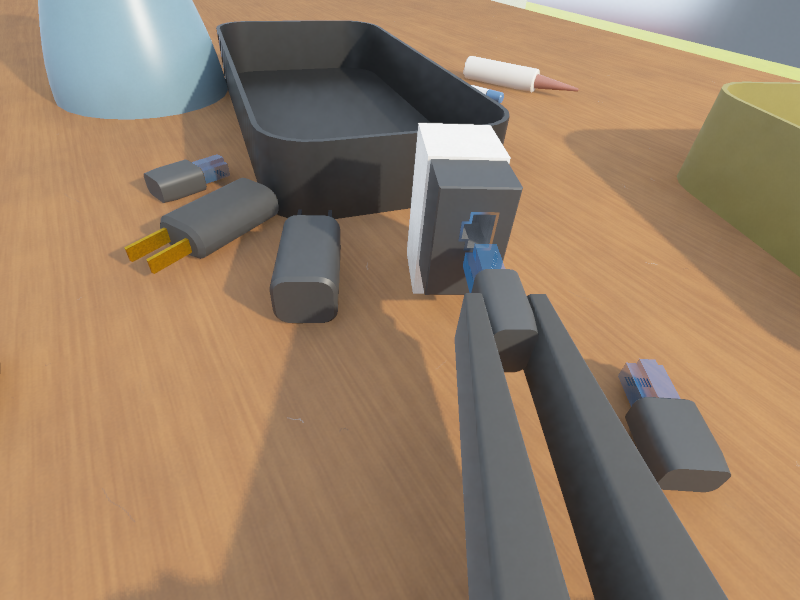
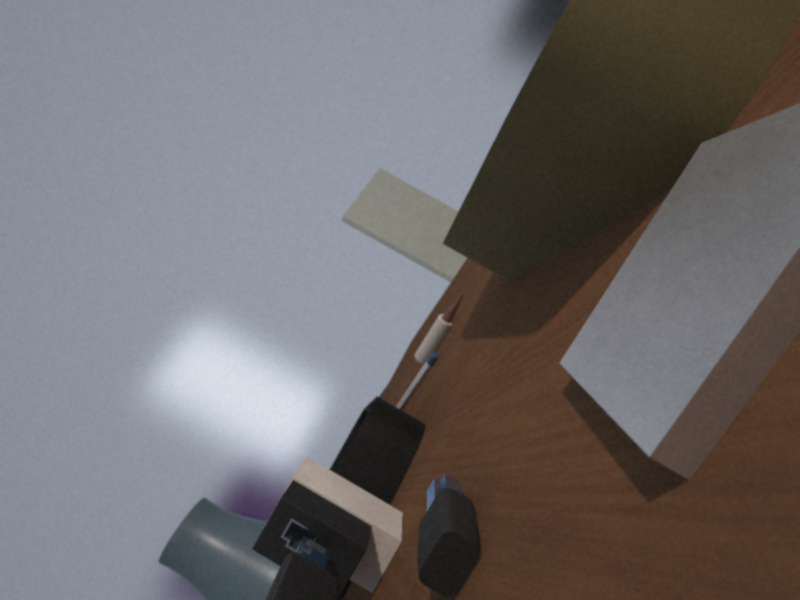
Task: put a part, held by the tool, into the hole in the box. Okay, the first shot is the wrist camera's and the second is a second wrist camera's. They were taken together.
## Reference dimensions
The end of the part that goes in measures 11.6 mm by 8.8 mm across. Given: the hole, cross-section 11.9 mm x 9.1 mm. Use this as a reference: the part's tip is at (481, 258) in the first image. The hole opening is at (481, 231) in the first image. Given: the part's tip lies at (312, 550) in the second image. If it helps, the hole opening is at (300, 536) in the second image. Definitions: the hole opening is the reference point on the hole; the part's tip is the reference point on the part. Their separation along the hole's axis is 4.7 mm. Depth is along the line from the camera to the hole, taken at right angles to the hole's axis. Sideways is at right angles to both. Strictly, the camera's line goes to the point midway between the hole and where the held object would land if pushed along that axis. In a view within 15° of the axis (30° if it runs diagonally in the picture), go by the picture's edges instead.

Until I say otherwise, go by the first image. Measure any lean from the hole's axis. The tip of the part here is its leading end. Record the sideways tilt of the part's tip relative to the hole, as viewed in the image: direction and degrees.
Right, 1.8°

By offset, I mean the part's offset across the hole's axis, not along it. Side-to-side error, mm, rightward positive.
-2.7 mm

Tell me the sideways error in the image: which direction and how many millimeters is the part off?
Left, 2.7 mm

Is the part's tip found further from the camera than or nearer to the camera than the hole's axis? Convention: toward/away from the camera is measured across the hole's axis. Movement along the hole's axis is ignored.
further

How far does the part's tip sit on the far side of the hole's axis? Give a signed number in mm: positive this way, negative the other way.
6.2
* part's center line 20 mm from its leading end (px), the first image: (495, 304)
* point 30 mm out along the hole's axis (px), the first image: (506, 296)
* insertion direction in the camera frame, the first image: [-0.07, -0.66, 0.74]
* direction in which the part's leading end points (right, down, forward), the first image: [-0.05, -0.69, 0.72]
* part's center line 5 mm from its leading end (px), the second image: (310, 557)
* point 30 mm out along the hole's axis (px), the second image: (278, 582)
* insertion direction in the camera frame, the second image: [0.02, 0.03, 1.00]
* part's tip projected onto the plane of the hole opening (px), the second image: (315, 543)
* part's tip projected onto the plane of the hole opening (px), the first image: (478, 250)
